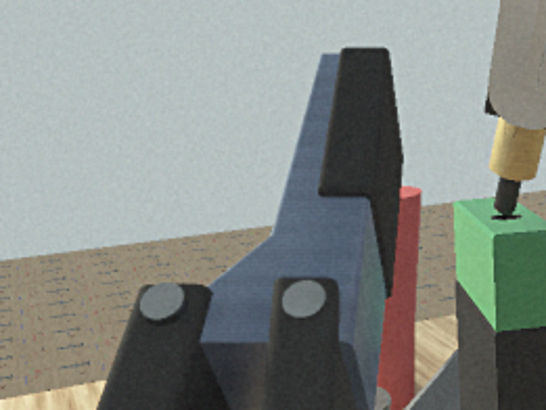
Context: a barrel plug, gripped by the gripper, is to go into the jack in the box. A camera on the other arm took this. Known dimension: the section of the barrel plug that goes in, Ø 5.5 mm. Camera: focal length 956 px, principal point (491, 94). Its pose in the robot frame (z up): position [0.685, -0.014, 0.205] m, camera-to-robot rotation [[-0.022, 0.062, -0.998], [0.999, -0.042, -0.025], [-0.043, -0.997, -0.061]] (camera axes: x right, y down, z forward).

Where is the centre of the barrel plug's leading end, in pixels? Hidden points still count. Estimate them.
(503, 210)
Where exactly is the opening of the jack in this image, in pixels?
(506, 217)
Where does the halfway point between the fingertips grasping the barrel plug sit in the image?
(528, 112)
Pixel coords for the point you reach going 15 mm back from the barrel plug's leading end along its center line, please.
(515, 154)
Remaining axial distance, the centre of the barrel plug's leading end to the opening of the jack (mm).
4 mm
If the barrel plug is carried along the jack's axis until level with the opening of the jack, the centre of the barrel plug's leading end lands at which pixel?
(504, 225)
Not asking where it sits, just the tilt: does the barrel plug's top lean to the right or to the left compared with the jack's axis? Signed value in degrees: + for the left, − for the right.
-13
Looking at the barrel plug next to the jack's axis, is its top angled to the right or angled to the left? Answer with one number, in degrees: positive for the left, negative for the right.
-13
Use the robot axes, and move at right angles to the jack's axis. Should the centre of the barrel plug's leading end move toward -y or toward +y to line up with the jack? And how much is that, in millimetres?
0 mm
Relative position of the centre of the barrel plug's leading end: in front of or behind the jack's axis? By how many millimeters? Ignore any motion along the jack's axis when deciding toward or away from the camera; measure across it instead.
Unclear from this view: probably between 18 mm in front and 6 mm in front. I'd look again from closer, or from another side.
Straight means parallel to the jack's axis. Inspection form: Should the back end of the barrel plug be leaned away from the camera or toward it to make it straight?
The back end should be leaned 16° away from the camera.
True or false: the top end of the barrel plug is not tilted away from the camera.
True
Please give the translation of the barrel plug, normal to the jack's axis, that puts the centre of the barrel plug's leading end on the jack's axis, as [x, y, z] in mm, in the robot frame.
[-10.2, 0.4, 0.0]
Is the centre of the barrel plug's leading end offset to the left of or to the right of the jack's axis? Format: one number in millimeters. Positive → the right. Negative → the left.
-1
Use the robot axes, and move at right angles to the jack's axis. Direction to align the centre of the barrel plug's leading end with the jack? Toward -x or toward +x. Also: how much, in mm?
Unclear from this view: somewhere between 14 mm -x and 2 mm -x. I'd look again from closer, or from another side.
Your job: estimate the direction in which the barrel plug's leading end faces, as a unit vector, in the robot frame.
[-0.26, -0.24, -0.94]
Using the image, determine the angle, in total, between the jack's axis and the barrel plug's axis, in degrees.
21
